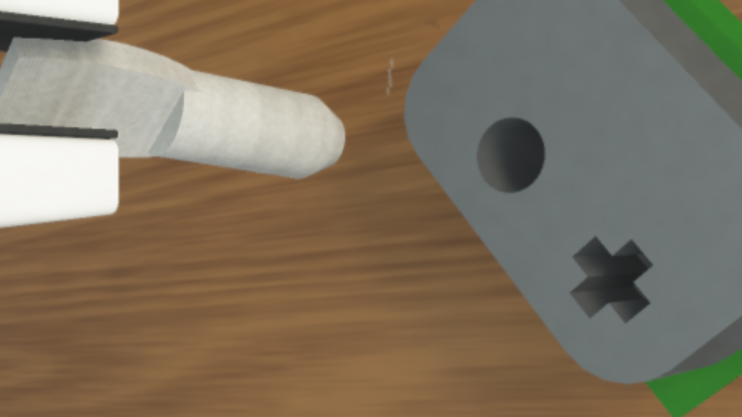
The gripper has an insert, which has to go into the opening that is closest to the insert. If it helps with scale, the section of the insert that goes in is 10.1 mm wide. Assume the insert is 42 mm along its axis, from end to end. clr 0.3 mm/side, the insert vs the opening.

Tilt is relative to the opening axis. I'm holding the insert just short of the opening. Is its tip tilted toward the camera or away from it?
Toward the camera.
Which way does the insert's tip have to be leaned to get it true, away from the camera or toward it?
Away
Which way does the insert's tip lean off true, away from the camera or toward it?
Toward
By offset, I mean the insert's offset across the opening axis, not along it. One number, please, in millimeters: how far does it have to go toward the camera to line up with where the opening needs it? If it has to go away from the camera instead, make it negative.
+4.9 mm
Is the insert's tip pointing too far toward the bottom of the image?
Yes
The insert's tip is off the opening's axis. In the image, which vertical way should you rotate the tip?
Up
